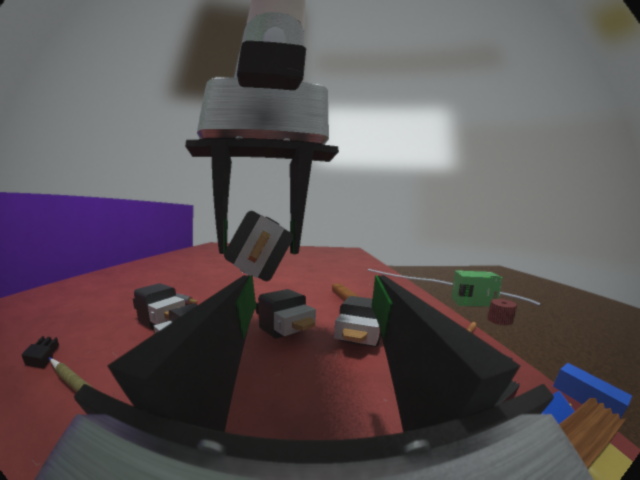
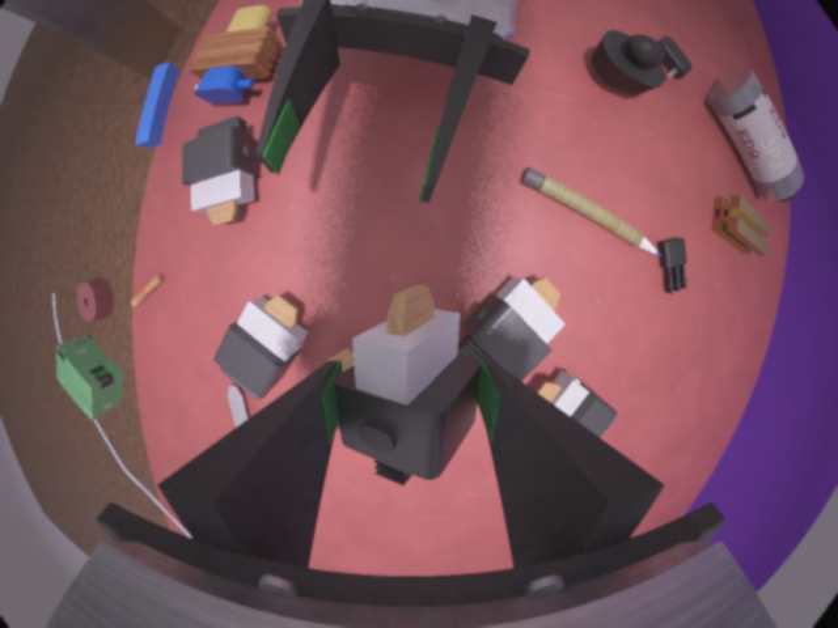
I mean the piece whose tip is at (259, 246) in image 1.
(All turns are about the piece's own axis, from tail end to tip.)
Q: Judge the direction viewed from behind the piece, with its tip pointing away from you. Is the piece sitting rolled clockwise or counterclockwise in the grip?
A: counterclockwise

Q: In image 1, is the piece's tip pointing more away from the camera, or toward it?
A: toward
